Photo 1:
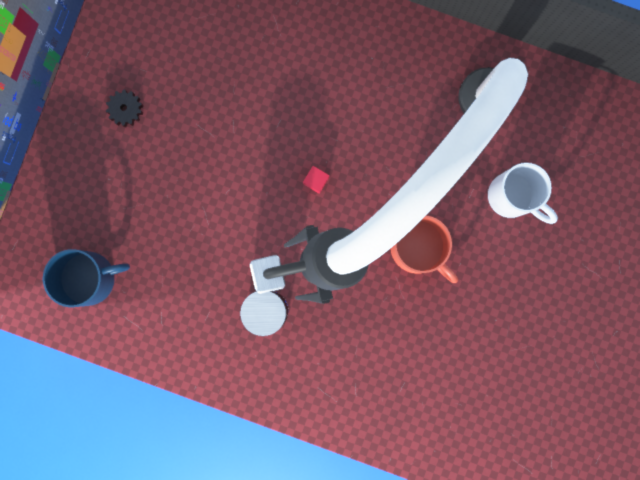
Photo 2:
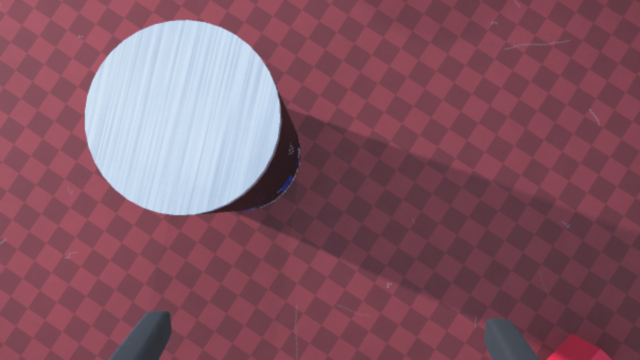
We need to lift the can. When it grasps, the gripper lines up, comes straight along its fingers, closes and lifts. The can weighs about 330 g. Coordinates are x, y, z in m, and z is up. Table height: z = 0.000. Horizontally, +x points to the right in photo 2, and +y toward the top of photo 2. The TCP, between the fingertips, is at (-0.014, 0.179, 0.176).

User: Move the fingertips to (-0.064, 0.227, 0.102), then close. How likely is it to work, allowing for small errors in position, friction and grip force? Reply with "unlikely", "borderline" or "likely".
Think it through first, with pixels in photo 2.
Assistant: Open fingertips: (101, 146) and (288, 149)
Their height above the table: 0.102 m
Way in: clear.
The fingers overlap it by 0.022 m from their tips.
Width at the pads: 0.064 m
Once gripped, the pads press on it about 10° from head-on.
Weight: about 330 g
Center of mass: (220, 139)
The pads can hold that.
Answer: likely

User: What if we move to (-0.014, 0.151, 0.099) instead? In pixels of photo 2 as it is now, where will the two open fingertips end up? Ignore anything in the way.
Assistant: (234, 349) and (422, 354)

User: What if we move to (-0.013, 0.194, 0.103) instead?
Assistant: (235, 236) and (426, 239)
